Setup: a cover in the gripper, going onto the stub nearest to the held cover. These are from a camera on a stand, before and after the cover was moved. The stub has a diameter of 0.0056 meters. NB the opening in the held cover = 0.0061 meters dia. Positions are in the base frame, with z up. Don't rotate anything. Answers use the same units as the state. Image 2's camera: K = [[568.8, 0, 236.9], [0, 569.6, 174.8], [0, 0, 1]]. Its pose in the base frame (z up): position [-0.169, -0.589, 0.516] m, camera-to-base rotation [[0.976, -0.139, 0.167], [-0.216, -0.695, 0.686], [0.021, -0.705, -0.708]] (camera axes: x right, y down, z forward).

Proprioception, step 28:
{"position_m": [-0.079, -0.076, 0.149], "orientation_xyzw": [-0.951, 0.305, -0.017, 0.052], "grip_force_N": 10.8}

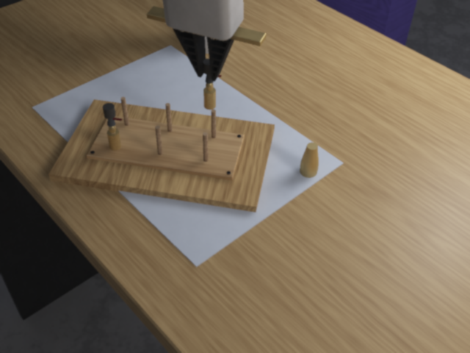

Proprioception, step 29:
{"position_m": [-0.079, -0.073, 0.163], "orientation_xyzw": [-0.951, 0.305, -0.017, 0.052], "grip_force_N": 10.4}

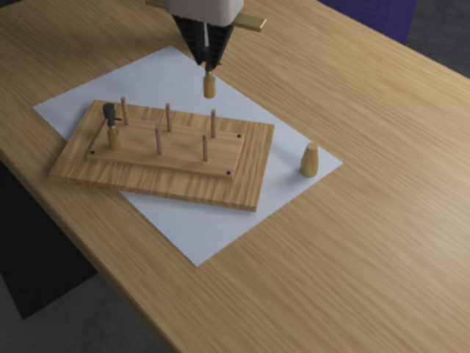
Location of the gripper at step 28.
[-0.079, -0.076, 0.149]
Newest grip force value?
10.4 N
